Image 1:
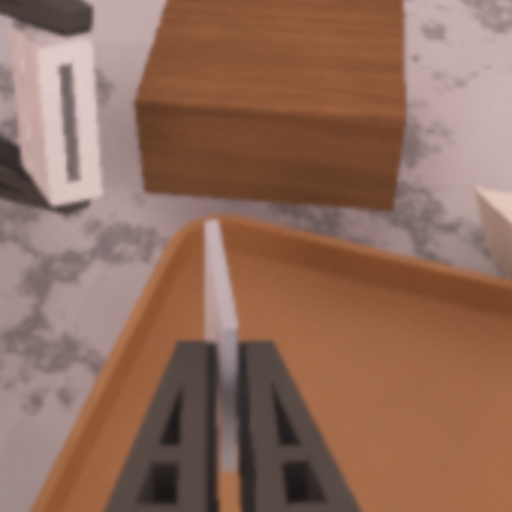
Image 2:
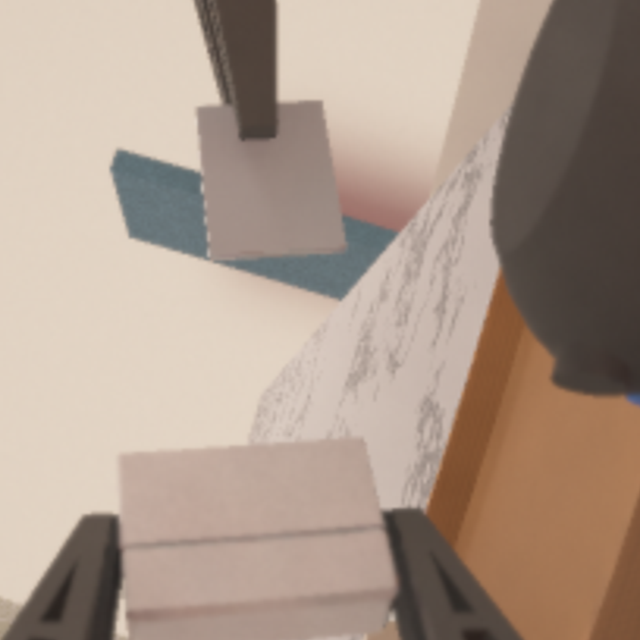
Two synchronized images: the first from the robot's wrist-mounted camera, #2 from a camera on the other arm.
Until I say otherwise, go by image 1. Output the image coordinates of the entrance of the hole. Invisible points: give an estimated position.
(70,125)
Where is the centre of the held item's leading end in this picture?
(210,287)
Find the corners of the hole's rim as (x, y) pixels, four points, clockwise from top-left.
(59,66), (73,64), (81,181), (68,183)
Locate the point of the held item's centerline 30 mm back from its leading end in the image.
(228,395)
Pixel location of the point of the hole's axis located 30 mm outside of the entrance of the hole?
(121,178)
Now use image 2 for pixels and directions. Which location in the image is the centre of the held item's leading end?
(278,254)
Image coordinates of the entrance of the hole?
(240,469)
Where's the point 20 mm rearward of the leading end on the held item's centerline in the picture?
(265,158)
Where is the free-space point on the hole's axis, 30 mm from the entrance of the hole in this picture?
(218,311)
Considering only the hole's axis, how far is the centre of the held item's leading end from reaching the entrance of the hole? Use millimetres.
50 mm
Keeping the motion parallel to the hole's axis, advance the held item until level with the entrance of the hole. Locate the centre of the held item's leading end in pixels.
(327,492)
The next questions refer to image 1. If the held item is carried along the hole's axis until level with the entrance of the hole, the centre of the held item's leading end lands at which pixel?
(108,177)
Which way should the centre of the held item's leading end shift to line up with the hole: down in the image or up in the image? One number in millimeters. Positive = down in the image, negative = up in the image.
-13
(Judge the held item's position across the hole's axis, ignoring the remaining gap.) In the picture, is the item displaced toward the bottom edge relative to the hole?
Yes
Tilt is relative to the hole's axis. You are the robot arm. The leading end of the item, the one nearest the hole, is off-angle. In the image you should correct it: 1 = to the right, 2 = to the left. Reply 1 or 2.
2
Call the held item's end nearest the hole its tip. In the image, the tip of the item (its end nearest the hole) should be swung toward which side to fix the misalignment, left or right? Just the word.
left
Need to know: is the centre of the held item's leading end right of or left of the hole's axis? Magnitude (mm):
Right, 7 mm
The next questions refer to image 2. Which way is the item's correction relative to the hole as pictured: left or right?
Left
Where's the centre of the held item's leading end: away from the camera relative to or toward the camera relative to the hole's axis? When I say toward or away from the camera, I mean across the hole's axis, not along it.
Away
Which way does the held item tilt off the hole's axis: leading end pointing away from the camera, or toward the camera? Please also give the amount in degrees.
Away, 20°
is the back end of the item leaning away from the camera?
no
